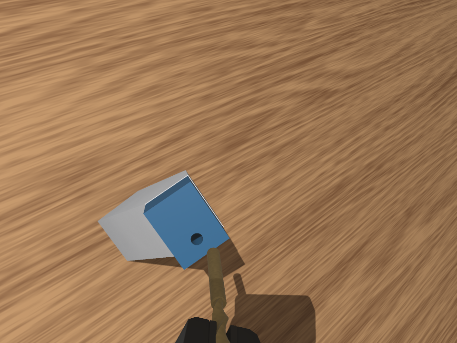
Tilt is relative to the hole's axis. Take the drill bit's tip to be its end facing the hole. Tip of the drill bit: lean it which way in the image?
Left
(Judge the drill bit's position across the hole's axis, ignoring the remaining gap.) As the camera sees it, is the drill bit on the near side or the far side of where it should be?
the far side
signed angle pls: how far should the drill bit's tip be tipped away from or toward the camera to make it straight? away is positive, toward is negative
+9.8°
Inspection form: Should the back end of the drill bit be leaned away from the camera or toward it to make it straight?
The back end should be leaned 9.8° toward the camera.
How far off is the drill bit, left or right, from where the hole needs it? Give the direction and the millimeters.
4.3 mm right
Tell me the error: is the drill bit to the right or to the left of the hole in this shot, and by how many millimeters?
To the right, 4.3 millimeters
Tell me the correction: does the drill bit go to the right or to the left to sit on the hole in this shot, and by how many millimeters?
To the left, 4.3 millimeters
